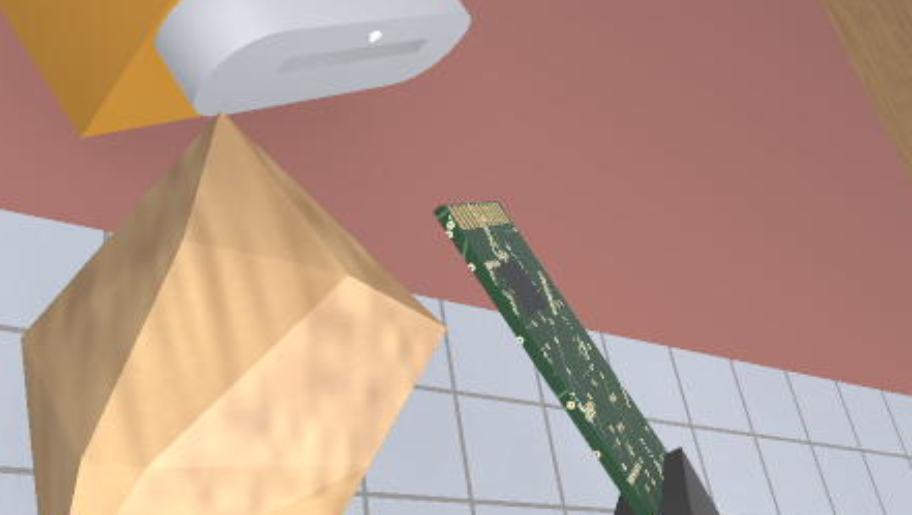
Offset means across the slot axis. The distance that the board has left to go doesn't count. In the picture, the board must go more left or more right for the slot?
More left

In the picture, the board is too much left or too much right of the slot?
Too much right

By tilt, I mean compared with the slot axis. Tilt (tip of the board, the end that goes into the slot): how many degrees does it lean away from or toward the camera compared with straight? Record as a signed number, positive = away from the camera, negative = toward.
-4°
